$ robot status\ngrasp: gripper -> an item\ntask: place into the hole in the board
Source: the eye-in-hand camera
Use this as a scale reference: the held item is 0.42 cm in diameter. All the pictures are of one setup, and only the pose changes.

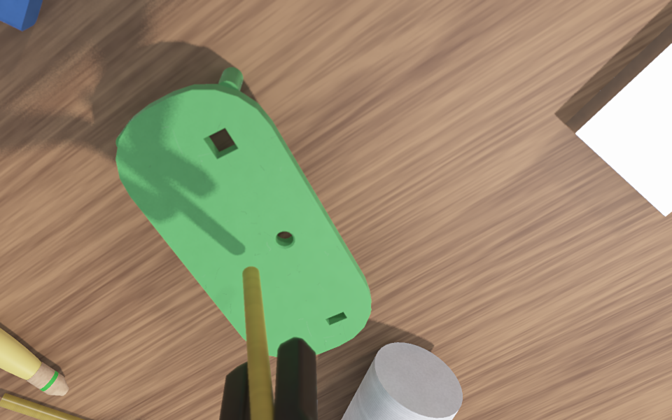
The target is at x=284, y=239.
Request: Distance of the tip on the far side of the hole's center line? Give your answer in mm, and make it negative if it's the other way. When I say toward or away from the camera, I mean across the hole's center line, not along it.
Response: 6.2
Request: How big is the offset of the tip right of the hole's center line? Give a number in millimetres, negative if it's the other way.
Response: -7.3
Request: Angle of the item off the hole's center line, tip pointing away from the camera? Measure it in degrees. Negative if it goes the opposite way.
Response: 5
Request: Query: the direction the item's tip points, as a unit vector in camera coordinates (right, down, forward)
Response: [-0.18, -0.43, 0.88]

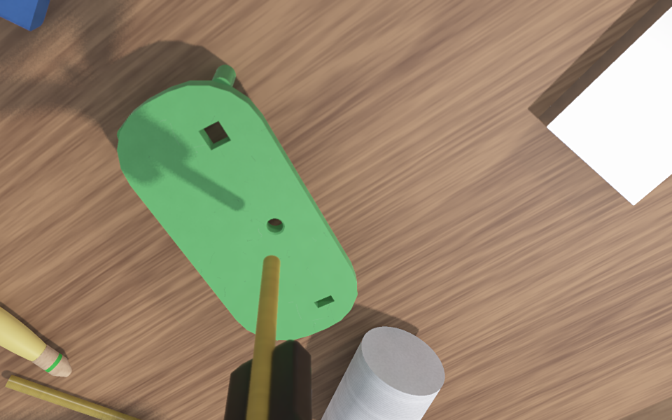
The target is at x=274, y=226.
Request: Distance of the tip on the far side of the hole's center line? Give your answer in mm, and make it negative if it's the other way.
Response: 0.0
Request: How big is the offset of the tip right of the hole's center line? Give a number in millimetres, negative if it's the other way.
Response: 0.0
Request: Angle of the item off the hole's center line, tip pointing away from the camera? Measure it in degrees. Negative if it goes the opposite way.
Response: 0
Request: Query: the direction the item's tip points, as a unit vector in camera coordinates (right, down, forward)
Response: [-0.05, -0.50, 0.86]

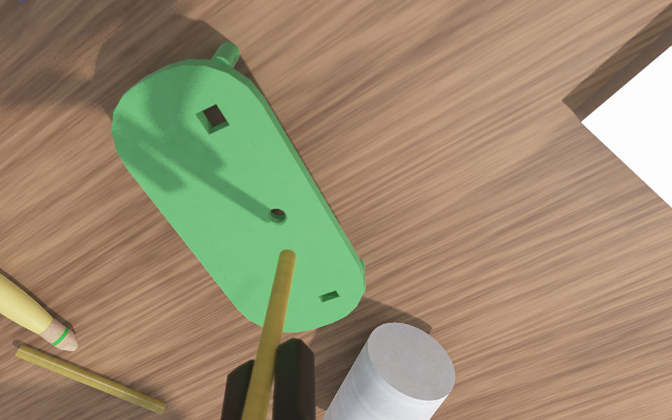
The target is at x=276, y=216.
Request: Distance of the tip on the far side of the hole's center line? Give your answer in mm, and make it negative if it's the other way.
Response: 3.4
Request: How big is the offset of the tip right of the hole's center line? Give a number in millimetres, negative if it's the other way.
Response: 4.6
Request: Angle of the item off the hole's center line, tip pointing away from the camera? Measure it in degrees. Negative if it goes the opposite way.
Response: 1
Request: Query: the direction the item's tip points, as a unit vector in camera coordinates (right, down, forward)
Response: [0.05, -0.54, 0.84]

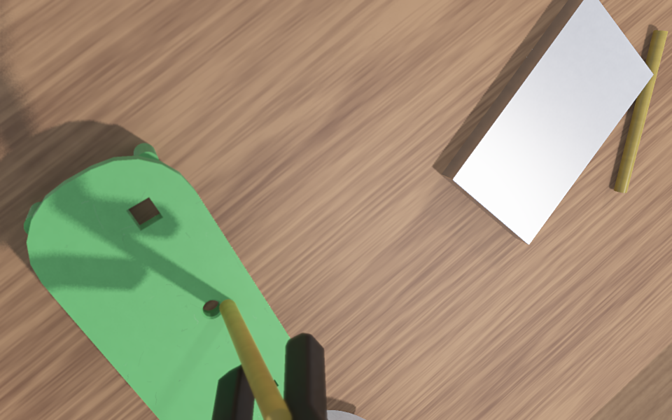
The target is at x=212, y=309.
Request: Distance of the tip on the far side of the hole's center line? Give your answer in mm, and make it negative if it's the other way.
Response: 1.0
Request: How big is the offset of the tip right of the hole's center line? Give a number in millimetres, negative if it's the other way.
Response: 3.6
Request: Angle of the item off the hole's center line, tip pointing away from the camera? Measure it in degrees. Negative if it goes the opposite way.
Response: 7
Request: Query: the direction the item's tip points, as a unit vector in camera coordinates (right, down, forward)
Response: [-0.33, -0.17, 0.93]

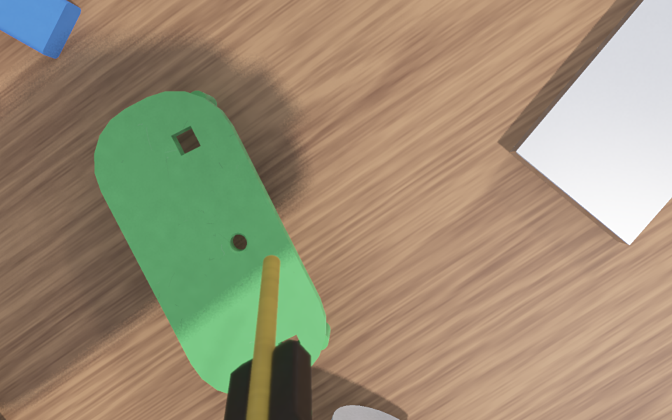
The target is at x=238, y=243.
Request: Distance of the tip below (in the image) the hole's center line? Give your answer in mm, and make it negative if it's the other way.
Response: 3.3
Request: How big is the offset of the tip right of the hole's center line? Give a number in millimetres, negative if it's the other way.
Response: 10.0
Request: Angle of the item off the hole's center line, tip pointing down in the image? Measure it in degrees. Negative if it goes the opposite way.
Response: -26
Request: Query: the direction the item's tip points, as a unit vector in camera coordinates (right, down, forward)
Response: [-0.05, -0.50, 0.86]

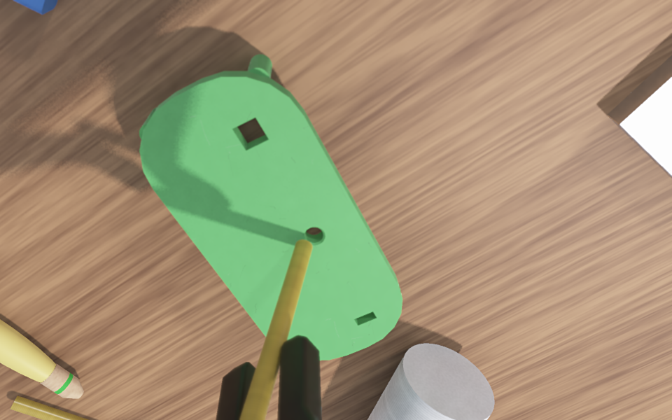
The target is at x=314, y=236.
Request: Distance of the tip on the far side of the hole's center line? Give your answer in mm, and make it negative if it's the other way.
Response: 1.7
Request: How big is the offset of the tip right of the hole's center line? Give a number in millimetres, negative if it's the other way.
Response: -2.4
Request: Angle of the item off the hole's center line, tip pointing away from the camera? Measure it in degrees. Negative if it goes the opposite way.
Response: -7
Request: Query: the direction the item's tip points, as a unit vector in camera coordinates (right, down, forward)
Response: [0.15, -0.60, 0.78]

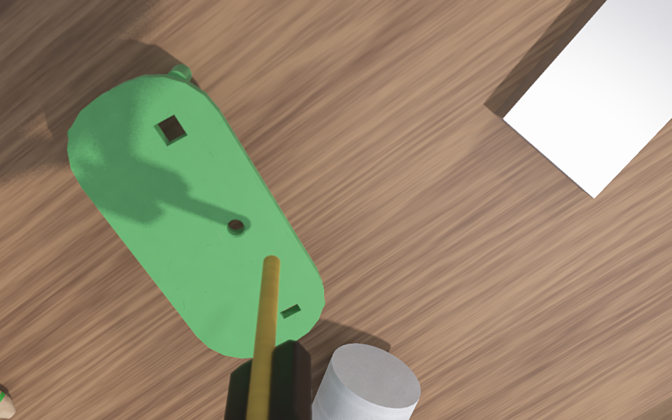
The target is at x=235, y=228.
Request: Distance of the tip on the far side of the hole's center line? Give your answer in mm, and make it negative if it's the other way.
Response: 3.3
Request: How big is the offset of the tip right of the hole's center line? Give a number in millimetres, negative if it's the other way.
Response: 9.0
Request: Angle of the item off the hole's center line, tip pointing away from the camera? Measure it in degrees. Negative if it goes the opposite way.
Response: -8
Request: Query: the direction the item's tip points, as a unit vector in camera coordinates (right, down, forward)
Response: [-0.05, -0.50, 0.86]

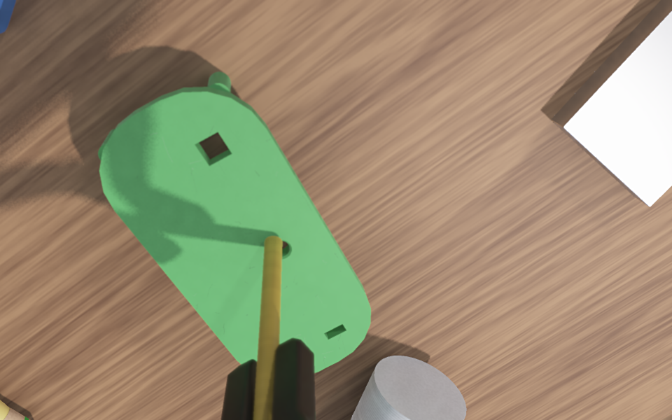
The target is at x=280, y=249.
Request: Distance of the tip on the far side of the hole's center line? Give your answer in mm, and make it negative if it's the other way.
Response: -2.7
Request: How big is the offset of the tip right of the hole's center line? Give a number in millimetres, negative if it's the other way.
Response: -1.4
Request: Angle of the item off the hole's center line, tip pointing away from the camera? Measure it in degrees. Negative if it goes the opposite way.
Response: -15
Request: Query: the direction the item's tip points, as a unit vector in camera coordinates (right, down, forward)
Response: [-0.05, -0.67, 0.74]
